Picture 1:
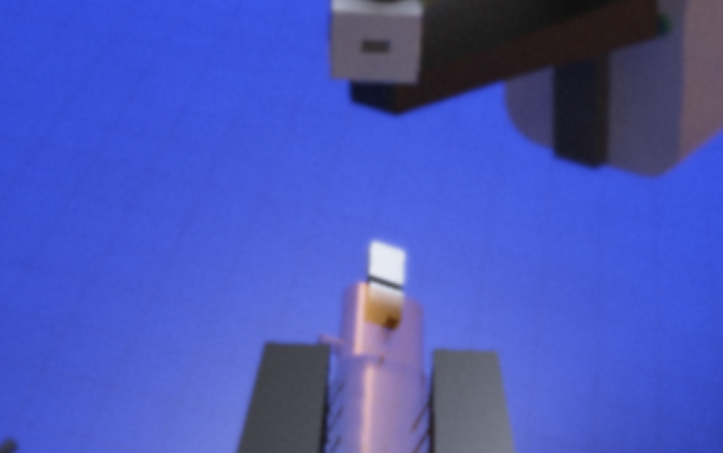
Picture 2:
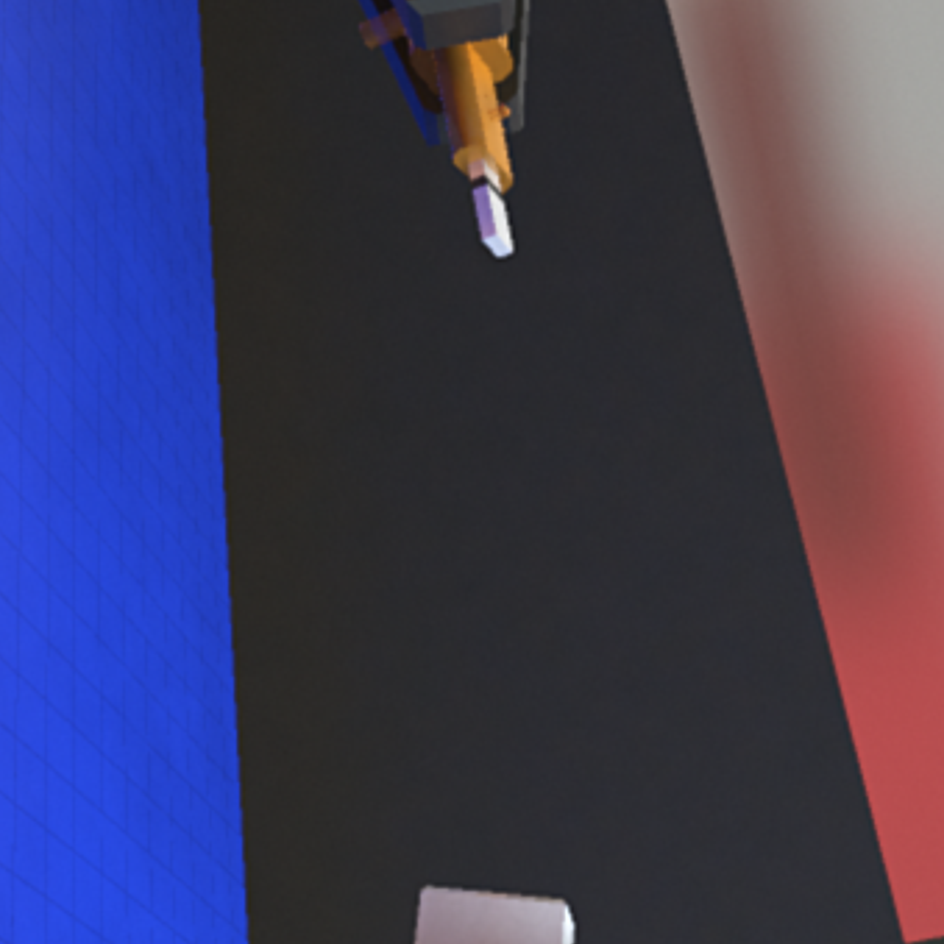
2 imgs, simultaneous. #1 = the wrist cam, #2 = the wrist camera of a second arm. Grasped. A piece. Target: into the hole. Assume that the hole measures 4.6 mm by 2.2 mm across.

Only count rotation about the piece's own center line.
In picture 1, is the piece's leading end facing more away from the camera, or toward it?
away

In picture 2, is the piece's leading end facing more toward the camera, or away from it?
toward

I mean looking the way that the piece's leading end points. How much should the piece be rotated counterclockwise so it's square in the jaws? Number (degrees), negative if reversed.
20

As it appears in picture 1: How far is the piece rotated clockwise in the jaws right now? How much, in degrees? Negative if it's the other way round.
20
